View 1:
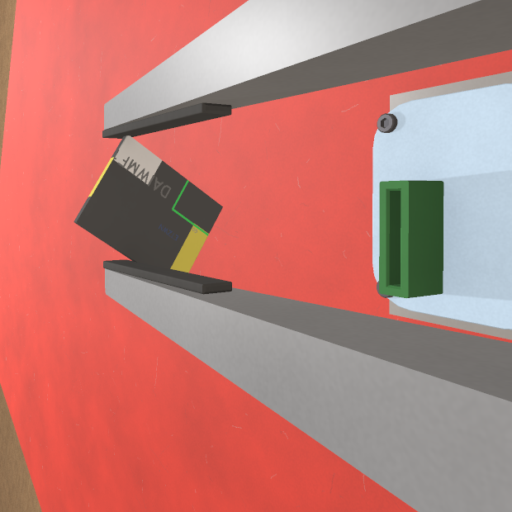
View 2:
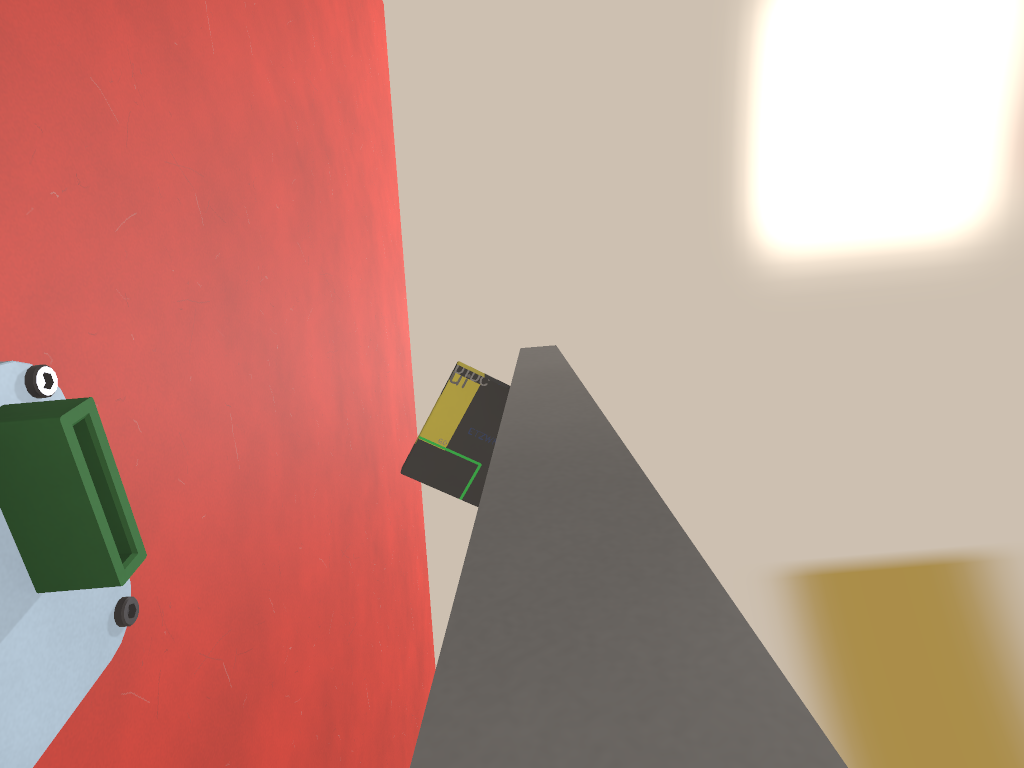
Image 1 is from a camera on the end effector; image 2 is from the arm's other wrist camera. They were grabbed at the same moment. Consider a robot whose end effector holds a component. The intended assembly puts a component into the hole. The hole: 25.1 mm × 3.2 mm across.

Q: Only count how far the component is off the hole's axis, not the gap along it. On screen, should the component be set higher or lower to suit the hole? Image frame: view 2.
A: lower

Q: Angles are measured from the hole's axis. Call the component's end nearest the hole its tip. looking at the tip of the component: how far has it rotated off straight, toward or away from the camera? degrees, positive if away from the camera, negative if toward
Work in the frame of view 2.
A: -16°

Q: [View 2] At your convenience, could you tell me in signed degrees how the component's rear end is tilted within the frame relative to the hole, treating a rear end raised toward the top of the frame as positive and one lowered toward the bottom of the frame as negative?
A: -29°

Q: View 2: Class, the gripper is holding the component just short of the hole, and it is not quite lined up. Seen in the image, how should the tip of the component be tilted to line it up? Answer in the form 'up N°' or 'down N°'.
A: down 29°

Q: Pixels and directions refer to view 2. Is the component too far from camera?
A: Yes
